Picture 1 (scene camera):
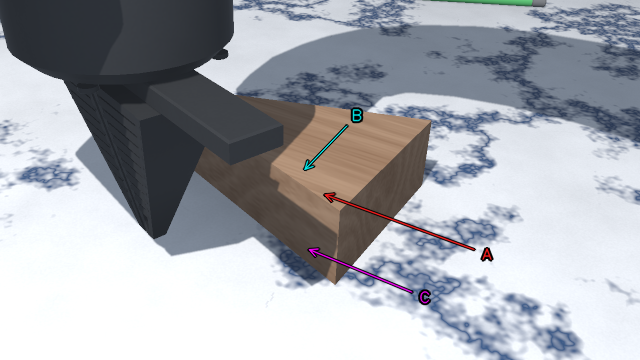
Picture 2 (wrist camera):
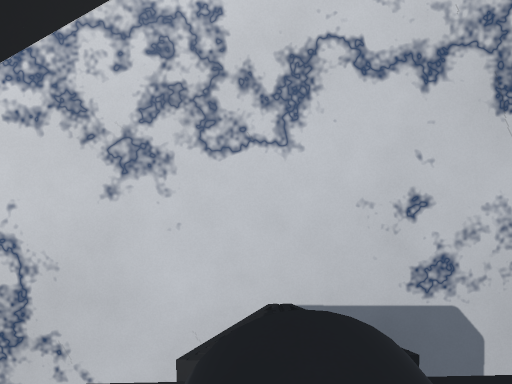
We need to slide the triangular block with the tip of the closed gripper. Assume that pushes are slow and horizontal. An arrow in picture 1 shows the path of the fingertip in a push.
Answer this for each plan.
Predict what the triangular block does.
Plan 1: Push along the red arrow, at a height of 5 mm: It slides along with almost no turn.
